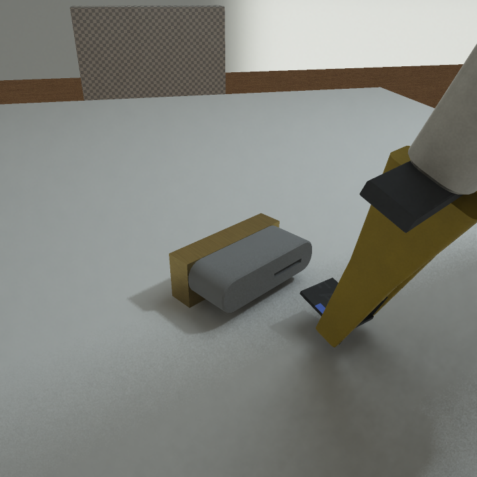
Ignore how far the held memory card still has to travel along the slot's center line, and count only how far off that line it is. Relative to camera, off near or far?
Near
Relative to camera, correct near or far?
Far
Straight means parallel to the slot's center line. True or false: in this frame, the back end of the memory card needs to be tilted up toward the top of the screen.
True
